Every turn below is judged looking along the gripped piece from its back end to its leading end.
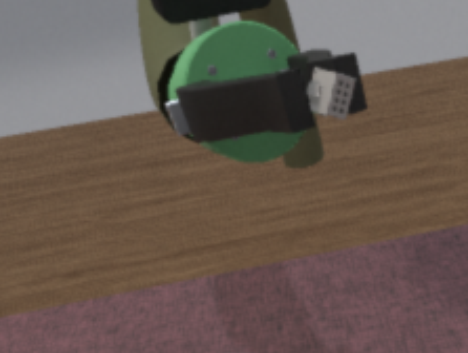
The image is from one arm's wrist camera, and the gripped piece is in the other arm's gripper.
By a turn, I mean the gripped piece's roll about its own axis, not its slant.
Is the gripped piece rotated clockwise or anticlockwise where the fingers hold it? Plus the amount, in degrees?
Anticlockwise, 29°

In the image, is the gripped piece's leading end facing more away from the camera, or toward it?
Toward
